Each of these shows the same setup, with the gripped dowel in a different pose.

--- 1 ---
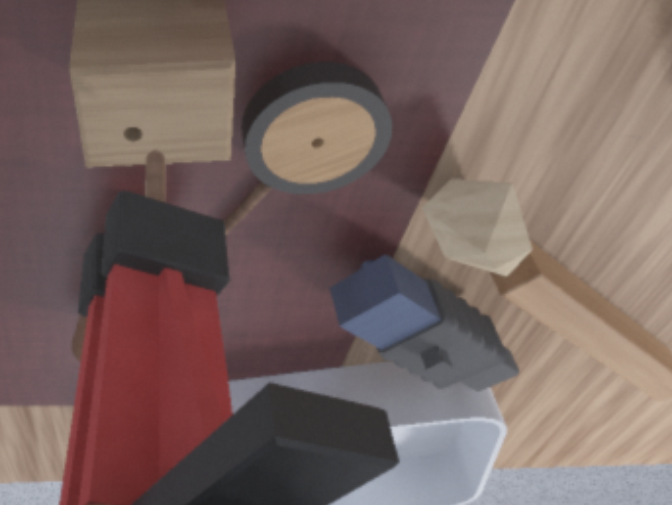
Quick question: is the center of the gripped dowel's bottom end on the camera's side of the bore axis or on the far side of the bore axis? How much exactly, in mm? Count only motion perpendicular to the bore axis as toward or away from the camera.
Camera's side, 1.7 mm
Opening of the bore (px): (133, 134)
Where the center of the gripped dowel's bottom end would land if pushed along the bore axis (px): (154, 128)

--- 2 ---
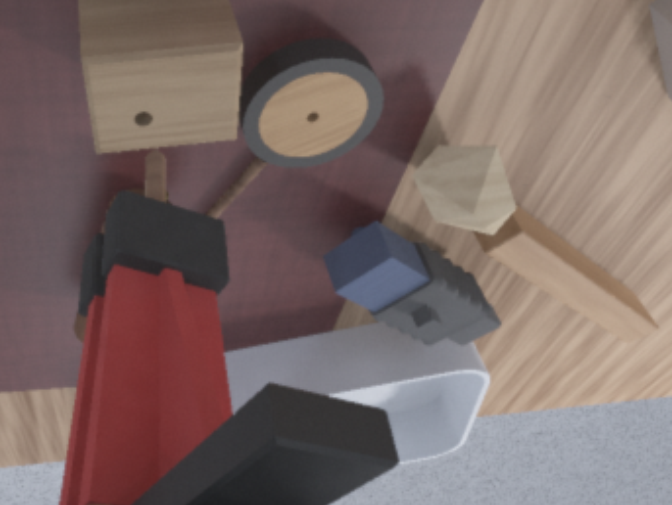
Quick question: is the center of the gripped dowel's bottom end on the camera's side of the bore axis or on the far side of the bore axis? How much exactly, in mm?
Camera's side, 1.5 mm
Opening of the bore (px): (143, 119)
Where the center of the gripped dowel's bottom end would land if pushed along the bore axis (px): (149, 113)

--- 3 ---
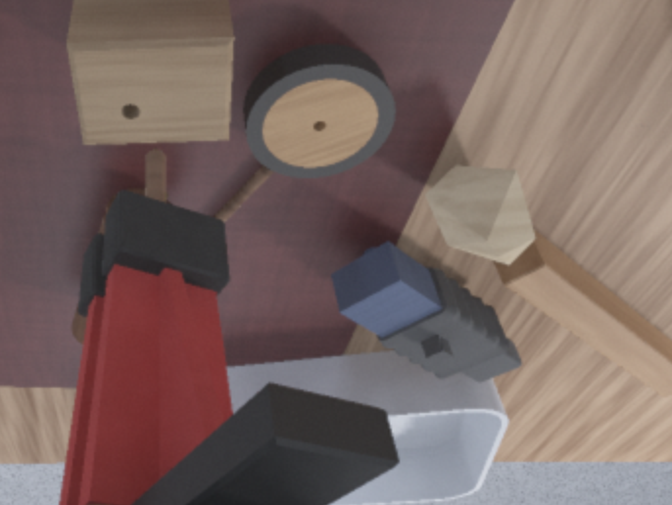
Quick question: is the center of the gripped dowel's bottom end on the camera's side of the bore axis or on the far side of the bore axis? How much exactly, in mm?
Far side, 1.5 mm
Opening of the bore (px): (130, 111)
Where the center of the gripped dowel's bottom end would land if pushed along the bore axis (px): (155, 117)

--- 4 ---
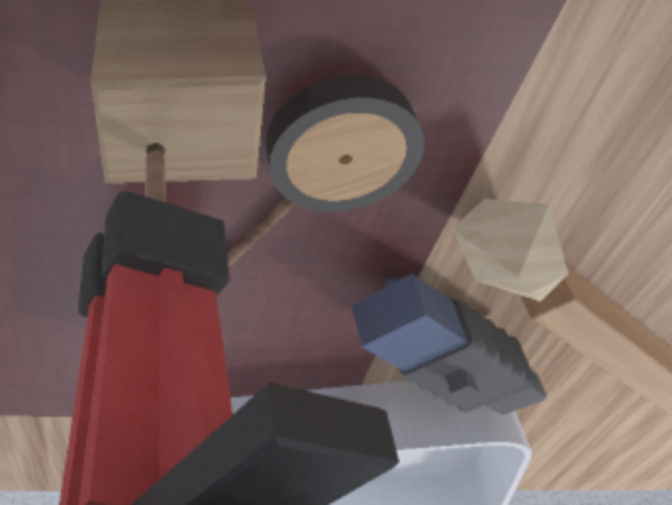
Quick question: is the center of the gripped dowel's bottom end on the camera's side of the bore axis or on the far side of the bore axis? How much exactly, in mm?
0.0 mm
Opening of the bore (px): (155, 150)
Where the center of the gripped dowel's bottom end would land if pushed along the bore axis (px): (155, 150)

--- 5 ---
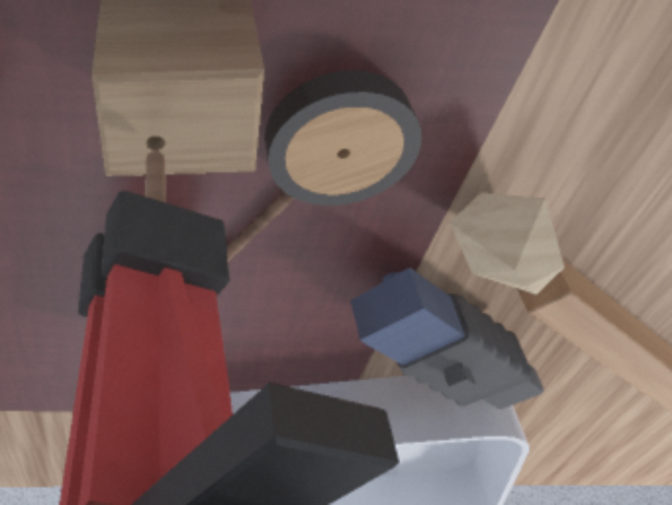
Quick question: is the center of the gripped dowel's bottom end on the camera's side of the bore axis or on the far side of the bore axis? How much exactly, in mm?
Camera's side, 0.1 mm
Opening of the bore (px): (155, 143)
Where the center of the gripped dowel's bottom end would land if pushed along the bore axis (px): (155, 143)

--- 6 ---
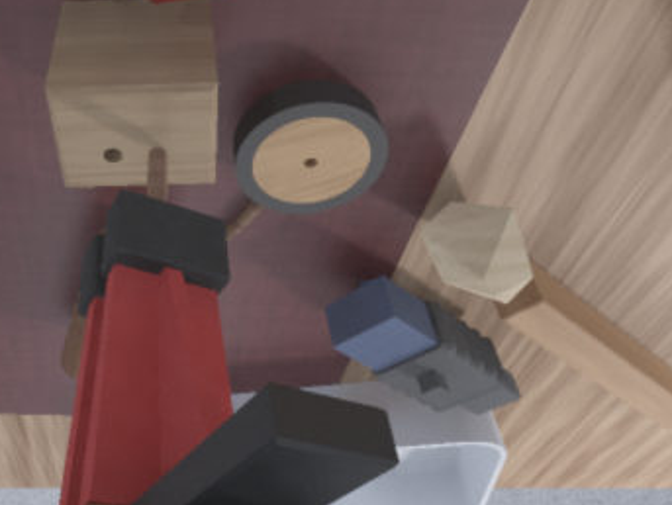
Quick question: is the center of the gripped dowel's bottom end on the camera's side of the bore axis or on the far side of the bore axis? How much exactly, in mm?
Camera's side, 3.5 mm
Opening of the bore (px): (112, 155)
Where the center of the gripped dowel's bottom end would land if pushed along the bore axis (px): (157, 145)
